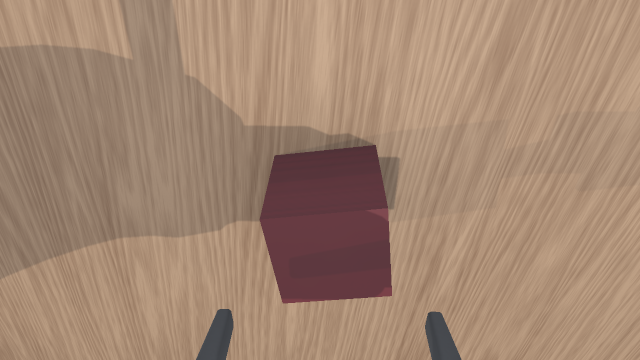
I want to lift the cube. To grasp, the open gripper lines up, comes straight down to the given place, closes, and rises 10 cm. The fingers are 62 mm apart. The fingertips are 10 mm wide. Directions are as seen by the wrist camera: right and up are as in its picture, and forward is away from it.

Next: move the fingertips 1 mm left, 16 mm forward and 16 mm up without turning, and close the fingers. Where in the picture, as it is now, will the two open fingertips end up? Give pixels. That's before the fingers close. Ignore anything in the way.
(240, 258) and (412, 260)

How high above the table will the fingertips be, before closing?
36 mm

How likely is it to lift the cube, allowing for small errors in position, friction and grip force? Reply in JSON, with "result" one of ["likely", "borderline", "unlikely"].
{"result": "likely"}
